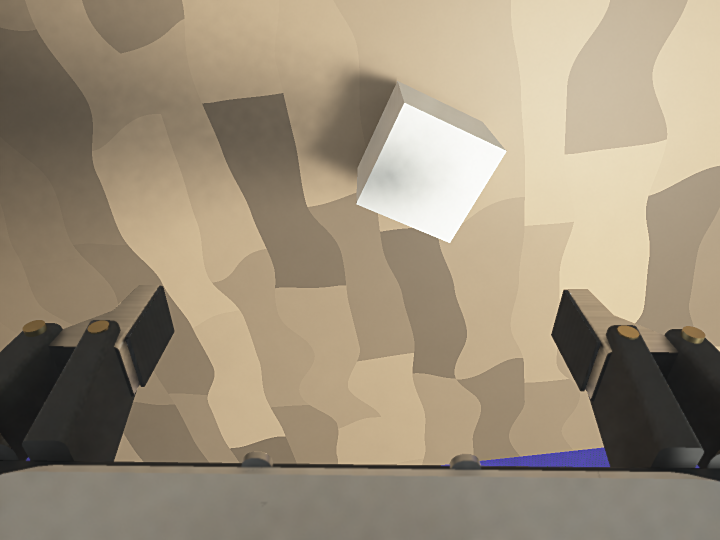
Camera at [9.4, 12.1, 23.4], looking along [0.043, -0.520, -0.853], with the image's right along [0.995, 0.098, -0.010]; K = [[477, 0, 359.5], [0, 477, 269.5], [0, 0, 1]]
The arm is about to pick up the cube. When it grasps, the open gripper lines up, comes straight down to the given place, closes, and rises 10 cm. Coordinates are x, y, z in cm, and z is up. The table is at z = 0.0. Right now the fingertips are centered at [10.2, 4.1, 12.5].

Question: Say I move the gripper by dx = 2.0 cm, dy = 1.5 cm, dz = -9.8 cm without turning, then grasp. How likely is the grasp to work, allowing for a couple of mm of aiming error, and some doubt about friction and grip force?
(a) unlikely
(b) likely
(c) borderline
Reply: b

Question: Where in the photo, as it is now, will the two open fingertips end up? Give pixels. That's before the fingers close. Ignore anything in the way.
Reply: [289, 156] and [536, 157]

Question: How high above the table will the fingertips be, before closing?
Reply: 2.7 cm

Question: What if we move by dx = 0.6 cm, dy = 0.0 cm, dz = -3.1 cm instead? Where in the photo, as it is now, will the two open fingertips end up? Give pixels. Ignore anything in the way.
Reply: [219, 257] and [544, 260]

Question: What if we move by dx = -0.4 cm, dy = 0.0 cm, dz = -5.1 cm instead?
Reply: [205, 227] and [499, 230]

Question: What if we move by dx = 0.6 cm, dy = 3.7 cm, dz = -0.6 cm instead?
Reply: [185, 180] and [616, 183]

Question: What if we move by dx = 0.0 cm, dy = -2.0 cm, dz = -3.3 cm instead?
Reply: [207, 299] and [509, 302]
